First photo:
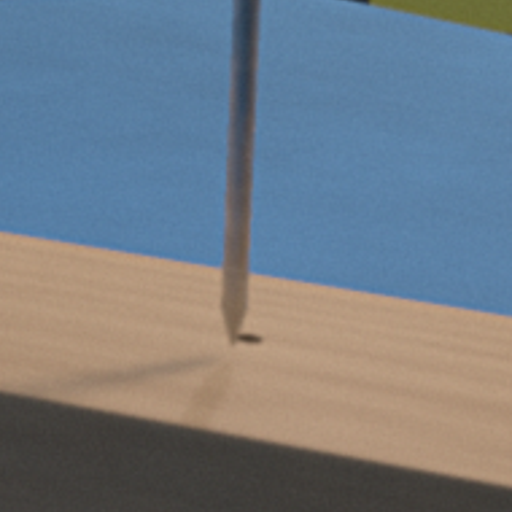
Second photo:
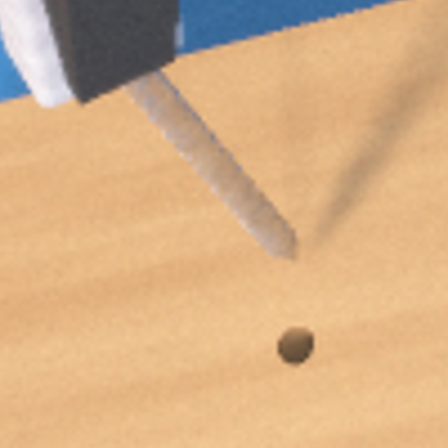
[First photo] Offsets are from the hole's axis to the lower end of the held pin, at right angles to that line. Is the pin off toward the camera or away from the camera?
toward the camera
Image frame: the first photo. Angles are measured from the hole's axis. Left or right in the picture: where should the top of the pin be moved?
Right
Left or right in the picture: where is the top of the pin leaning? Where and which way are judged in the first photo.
Left
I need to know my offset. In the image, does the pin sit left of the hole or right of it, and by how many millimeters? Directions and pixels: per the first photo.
Left of it, 1.3 mm
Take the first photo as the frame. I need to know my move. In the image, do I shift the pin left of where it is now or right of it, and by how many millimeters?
Right of it, 1.3 mm
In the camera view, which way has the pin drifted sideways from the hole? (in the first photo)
To the left
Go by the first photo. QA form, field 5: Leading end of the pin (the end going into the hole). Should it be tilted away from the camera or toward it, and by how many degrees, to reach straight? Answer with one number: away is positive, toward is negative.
-2°
